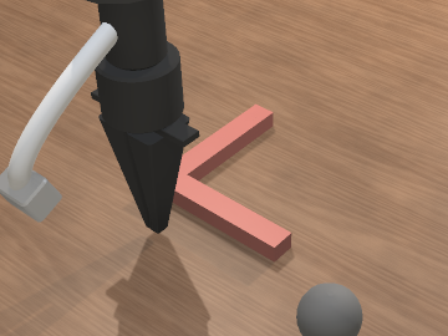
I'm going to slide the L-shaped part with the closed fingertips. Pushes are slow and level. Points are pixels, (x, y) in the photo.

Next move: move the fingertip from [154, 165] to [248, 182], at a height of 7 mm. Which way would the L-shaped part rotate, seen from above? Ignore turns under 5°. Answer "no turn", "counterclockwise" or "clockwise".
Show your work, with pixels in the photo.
In the photo, it goes mostly right.
The center of mass is at [221, 178].
The push's line passes through the center of mass.
Pushing right, through the center of mass, slides it with almost no turn.
Answer: no turn
